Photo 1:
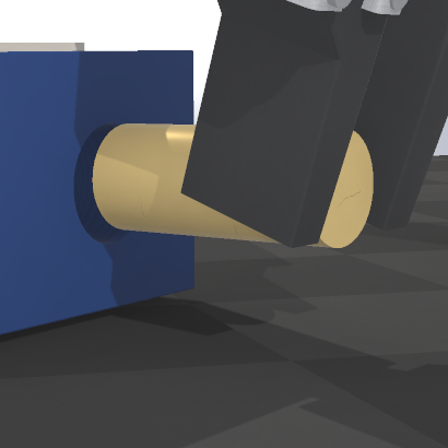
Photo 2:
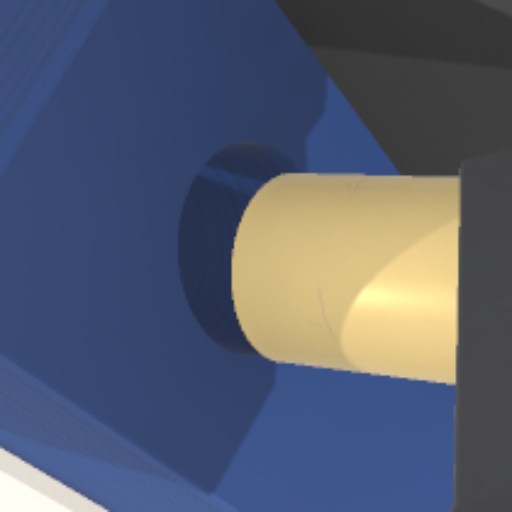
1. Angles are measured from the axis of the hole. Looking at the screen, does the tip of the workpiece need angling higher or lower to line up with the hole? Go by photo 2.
Lower
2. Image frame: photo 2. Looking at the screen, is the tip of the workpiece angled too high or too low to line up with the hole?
Too high
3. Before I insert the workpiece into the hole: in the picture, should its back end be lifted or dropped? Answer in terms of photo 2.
Lifted
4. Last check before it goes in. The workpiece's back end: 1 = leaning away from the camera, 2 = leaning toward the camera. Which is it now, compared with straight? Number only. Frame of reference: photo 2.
1
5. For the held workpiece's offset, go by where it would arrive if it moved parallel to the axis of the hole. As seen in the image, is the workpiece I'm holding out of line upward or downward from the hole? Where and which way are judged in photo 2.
downward
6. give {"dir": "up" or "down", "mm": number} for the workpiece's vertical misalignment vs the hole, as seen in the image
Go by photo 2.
{"dir": "down", "mm": 1.9}
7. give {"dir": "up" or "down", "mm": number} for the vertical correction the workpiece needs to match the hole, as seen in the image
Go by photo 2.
{"dir": "up", "mm": 1.9}
